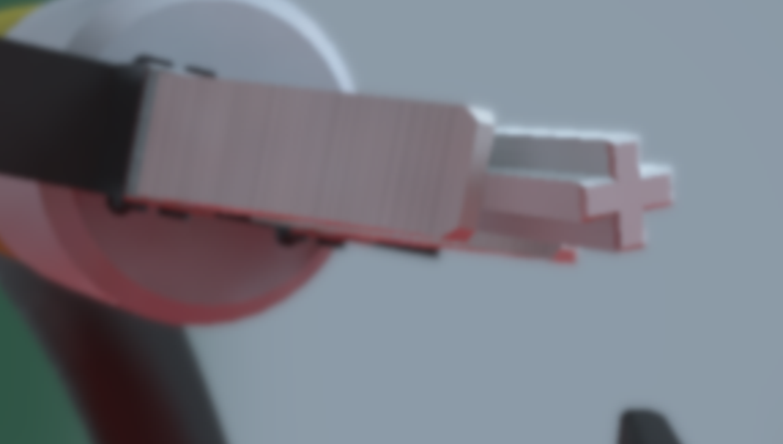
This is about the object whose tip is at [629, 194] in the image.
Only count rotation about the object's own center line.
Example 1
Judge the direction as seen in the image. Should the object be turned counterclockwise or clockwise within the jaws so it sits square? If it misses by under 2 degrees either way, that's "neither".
Clockwise
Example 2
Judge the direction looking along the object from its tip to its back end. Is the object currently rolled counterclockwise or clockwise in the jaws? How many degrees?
Counterclockwise, 19 degrees
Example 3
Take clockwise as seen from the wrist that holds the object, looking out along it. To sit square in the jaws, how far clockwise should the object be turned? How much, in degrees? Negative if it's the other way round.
-19
